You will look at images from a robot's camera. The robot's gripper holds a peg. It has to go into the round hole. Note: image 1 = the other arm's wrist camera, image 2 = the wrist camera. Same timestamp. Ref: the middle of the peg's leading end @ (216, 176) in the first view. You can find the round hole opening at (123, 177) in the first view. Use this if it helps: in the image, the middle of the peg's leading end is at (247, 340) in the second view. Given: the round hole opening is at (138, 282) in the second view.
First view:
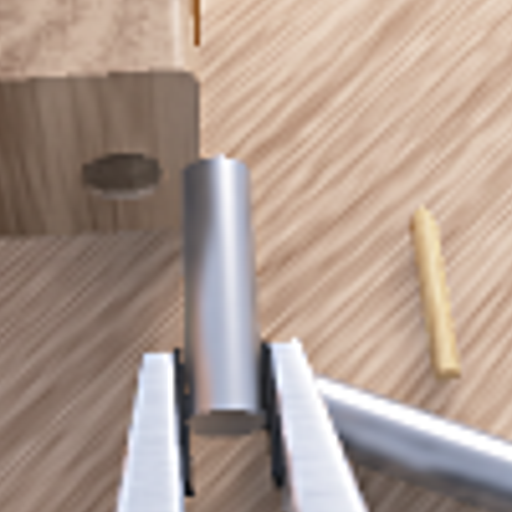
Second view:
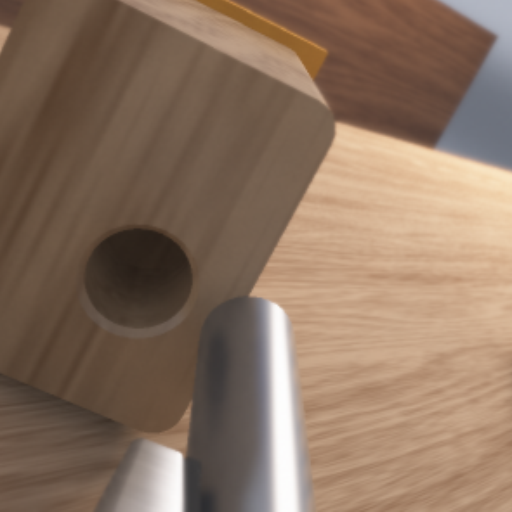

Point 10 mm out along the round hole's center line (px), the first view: (125, 218)
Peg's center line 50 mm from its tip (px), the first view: (224, 393)
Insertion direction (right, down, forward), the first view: [-0.07, -0.86, 0.51]
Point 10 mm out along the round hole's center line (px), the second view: (131, 312)
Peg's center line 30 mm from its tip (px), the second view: (247, 457)
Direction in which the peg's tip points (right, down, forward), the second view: [-0.03, -0.19, 0.98]
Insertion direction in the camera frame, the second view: [-0.06, -0.21, 0.98]
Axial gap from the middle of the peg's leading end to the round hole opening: 0 mm
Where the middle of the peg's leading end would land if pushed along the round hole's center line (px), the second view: (247, 339)
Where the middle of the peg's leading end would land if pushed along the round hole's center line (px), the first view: (216, 174)
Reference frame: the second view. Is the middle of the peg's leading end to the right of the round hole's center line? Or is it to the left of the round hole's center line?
Right
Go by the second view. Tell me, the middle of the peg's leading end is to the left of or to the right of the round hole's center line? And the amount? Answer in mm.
Right, 18 mm
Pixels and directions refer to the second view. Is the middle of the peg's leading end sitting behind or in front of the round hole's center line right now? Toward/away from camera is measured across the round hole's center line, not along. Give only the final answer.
Behind
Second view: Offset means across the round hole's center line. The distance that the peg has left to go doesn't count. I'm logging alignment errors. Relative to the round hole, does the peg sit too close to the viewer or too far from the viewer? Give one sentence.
It sits too far from the viewer.
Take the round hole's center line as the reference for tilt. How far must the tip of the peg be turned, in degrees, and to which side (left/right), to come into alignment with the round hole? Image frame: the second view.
2 degrees, left
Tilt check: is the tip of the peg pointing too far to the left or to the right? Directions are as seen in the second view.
right
